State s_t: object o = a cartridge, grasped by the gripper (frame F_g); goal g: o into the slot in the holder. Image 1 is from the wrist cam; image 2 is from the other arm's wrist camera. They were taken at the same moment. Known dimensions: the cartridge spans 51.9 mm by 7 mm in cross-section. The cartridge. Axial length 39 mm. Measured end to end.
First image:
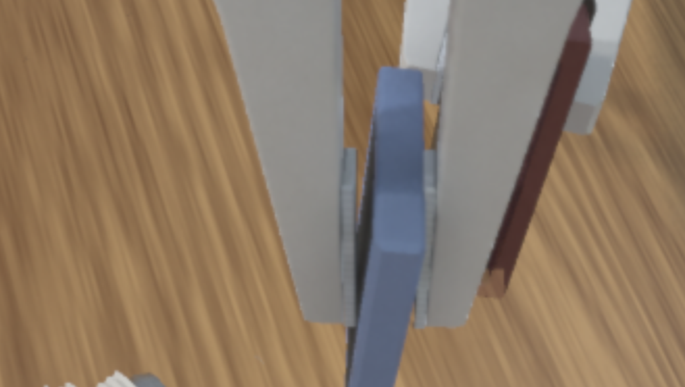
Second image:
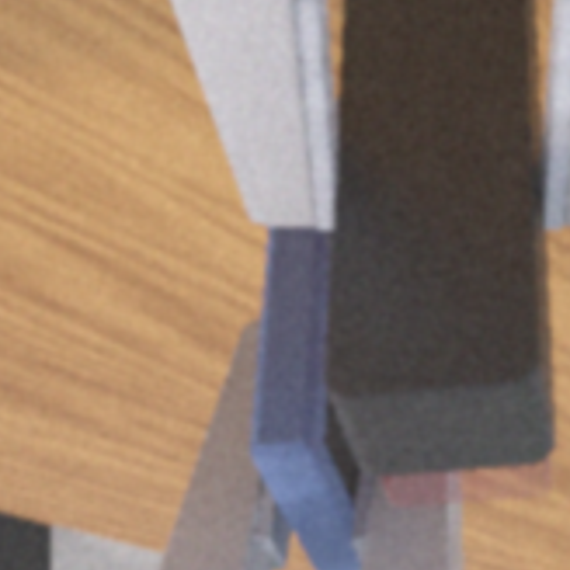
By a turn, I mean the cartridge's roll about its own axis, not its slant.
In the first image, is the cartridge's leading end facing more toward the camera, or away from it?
away

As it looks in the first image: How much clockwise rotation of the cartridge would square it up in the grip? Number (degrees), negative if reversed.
-5.8
